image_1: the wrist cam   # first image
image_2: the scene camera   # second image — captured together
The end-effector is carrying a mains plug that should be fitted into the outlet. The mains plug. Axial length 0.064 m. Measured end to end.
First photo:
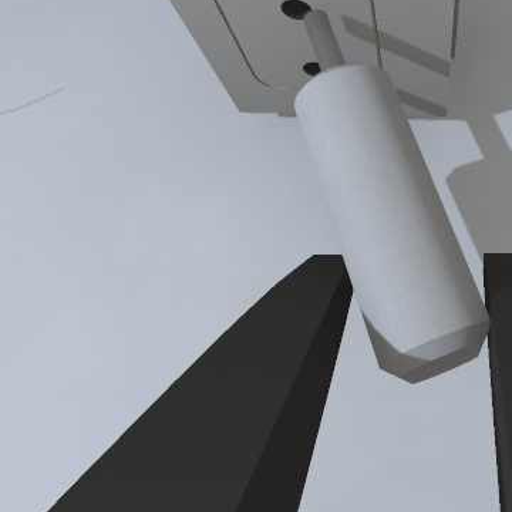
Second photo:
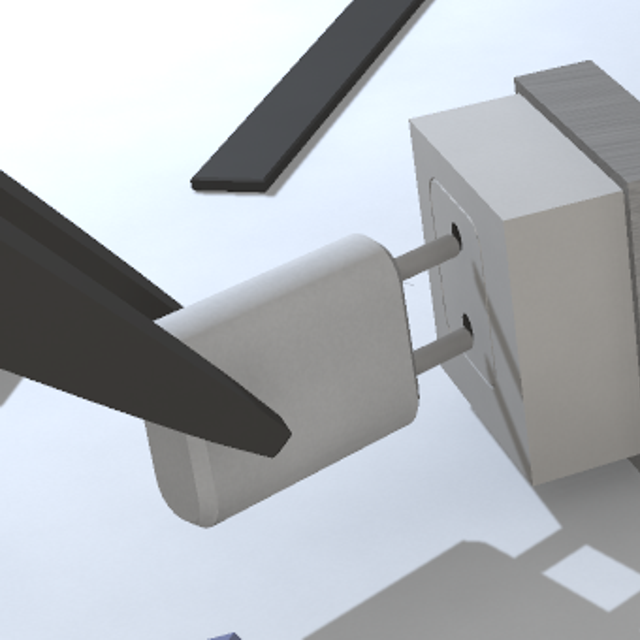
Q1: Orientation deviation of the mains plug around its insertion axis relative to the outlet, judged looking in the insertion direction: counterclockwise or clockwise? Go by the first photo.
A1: counterclockwise
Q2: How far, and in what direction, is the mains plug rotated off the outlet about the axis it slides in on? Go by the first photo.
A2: 3 degrees counterclockwise
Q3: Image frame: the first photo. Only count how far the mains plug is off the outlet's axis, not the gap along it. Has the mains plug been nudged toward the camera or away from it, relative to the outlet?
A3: Toward it
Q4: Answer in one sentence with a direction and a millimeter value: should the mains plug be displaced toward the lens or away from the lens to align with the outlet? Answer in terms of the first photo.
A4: It should be displaced 1.4 mm away from the lens.
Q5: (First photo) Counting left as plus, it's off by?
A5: -3.7 mm
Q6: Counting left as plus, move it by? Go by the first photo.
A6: 3.7 mm
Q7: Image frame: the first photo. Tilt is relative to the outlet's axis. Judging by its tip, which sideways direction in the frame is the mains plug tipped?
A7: Left
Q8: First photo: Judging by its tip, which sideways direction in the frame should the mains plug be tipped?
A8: Right
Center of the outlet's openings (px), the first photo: (307, 42)
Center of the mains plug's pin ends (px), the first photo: (326, 48)
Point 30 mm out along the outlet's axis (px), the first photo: (290, 181)
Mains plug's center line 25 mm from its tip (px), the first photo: (365, 154)
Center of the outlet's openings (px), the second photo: (462, 282)
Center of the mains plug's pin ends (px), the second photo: (460, 291)
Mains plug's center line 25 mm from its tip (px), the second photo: (353, 343)
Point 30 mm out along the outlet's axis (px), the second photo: (304, 324)
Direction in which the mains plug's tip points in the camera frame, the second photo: [0.66, -0.34, 0.67]
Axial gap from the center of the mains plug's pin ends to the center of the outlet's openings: 1.7 mm
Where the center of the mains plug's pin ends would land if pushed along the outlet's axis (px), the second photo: (469, 289)
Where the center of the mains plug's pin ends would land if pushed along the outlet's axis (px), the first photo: (327, 41)
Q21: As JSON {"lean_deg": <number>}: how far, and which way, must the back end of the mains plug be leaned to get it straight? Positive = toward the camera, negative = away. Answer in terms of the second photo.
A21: {"lean_deg": -19}
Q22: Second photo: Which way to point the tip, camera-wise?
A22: Toward the camera.
